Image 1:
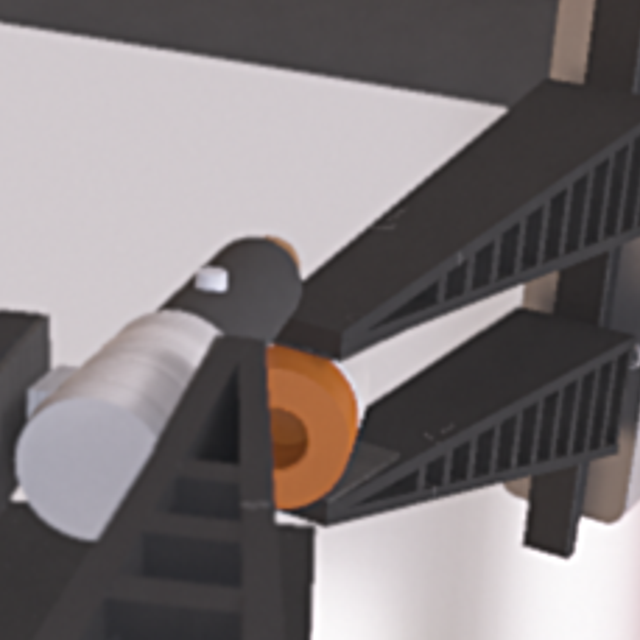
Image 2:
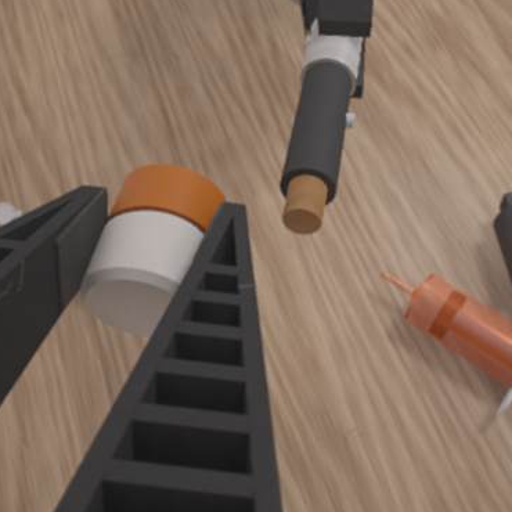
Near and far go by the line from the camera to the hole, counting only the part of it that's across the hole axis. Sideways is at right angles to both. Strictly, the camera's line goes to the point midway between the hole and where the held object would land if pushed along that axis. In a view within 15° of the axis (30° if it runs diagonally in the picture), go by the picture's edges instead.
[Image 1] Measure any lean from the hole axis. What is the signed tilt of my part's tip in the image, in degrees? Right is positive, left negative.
2°
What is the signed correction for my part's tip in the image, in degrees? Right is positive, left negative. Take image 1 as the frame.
-2°
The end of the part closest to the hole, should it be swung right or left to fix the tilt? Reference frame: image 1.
It should be swung left.
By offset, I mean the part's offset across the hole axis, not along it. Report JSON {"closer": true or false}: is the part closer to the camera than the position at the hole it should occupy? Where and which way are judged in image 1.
{"closer": true}
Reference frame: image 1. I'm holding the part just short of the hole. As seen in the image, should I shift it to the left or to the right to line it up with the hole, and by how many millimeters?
To the right, 11.4 mm
